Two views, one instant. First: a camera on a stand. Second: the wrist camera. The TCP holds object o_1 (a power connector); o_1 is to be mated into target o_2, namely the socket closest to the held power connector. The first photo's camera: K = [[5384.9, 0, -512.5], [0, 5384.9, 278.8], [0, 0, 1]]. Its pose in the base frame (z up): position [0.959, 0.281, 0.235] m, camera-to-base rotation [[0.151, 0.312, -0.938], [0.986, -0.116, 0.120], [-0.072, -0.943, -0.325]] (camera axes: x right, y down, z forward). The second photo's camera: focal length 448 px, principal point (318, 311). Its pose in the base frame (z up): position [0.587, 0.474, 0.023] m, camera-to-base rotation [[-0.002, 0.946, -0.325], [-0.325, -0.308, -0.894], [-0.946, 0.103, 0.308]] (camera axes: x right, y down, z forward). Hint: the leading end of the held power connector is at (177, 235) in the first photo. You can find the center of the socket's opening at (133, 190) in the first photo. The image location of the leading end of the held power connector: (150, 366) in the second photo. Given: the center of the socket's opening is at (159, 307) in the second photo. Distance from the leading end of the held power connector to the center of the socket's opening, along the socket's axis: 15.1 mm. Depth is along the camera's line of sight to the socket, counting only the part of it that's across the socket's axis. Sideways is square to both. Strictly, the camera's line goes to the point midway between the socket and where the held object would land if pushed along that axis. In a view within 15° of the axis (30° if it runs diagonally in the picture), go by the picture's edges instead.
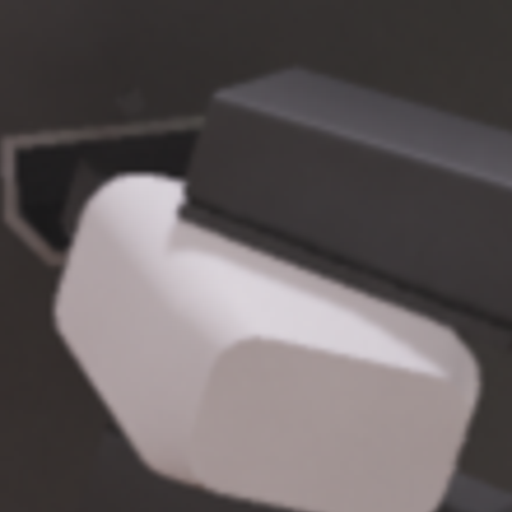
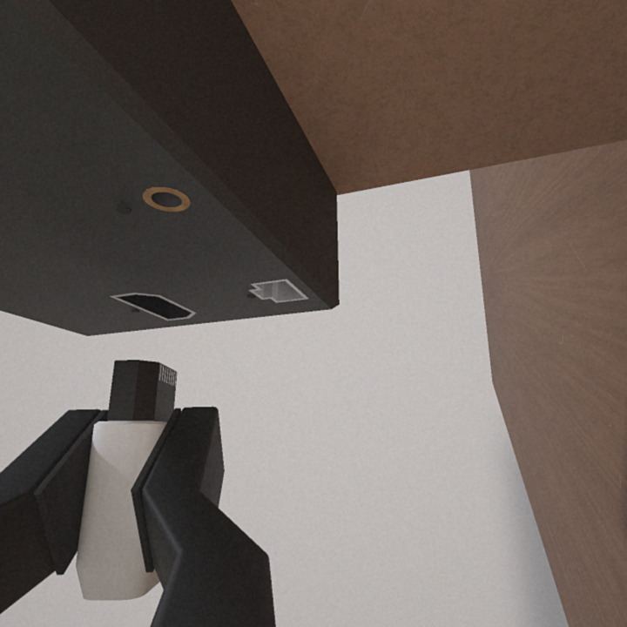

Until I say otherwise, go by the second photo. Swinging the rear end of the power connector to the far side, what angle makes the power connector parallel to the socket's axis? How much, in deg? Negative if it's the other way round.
-1
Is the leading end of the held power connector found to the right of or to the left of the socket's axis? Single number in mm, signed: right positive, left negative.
-1
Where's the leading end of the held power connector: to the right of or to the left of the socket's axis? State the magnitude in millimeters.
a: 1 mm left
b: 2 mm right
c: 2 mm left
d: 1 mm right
a
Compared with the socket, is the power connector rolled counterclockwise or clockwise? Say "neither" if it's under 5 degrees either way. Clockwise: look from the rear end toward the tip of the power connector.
Clockwise
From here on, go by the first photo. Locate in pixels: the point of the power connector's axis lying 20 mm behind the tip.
(237, 315)
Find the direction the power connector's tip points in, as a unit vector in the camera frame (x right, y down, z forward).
[-0.11, -0.31, 0.94]
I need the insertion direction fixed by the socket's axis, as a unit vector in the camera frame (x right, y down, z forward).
[-0.12, -0.32, 0.94]
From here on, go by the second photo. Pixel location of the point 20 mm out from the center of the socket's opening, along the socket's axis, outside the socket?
(151, 387)
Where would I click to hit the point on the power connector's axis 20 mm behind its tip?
(141, 453)
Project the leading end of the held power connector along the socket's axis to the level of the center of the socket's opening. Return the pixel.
(156, 307)
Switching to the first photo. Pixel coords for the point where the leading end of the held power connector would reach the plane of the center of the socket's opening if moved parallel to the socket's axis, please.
(132, 178)
